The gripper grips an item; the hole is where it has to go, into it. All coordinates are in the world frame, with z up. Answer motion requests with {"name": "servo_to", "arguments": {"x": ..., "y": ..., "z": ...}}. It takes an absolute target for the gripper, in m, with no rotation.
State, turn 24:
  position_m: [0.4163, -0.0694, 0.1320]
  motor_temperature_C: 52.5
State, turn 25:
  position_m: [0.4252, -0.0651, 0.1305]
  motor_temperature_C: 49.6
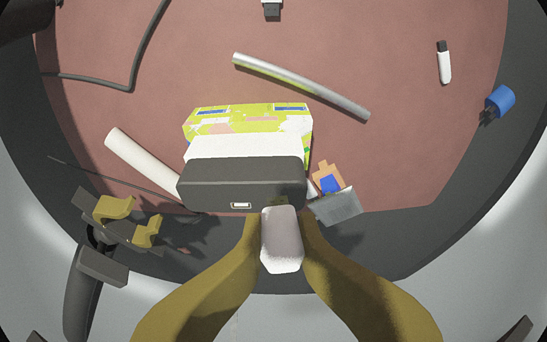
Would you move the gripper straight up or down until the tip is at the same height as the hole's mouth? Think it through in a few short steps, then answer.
Now at [0.4252, -0.0651, 0.1305]
Move by [0.0000, 0.0000, -0.0115]
x: 0.4252 + 0.0000 = 0.4252
y: -0.0651 + 0.0000 = -0.0651
z: 0.1305 - 0.0115 = 0.1190
Final answer: {"name": "servo_to", "arguments": {"x": 0.4252, "y": -0.0651, "z": 0.1190}}
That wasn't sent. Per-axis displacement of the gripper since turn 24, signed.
[0.0089, 0.0043, -0.0015]
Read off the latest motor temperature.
49.6 C
